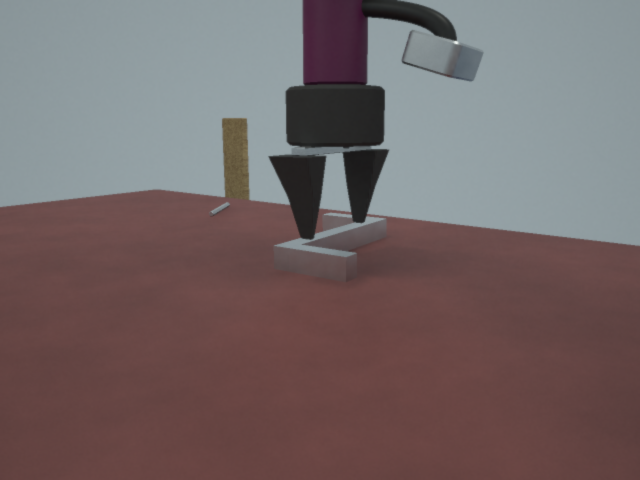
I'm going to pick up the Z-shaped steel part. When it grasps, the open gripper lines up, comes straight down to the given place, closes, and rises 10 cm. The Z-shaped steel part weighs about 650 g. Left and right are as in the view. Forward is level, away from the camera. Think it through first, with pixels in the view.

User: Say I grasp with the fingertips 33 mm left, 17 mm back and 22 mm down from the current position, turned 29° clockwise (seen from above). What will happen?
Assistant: Open fingertips: (249, 266) and (337, 254)
Their height above the table: 8 mm
Way in: clear.
The fingers overlap it by 12 mm from their tips.
Width at the pads: 25 mm
Once gripped, the pads press on it about 25° from head-on.
Weight: about 650 g
Center of mass: (336, 240), 75 mm horizontally from the middle of where it's gripped
That's more twist than the pads can resist.
Answer: It swings in the fingers, since they grip too far from its center of mass.
